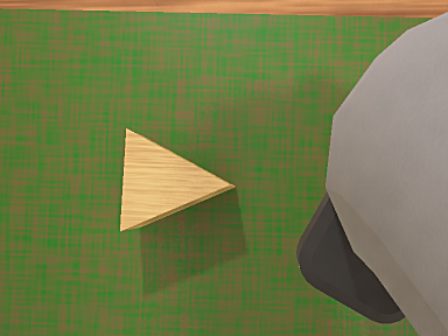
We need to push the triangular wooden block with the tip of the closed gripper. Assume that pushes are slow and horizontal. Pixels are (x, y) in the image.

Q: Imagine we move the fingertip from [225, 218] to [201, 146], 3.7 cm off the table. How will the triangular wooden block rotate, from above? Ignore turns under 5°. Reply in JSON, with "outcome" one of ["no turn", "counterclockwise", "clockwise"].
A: {"outcome": "counterclockwise"}
